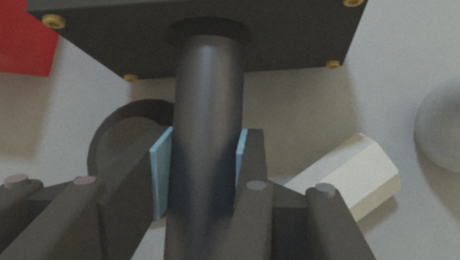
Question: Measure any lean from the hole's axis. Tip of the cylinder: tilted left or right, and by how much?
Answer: Right by 4°
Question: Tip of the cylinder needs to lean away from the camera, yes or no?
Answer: Yes
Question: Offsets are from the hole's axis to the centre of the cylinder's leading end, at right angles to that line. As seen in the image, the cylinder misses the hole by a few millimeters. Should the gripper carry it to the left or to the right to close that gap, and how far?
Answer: To the left, 1 mm
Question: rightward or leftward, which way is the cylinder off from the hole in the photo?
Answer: rightward
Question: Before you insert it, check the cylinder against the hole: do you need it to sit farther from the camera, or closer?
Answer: Farther
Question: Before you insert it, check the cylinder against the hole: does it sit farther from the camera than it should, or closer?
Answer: Closer
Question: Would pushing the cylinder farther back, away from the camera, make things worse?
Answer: No
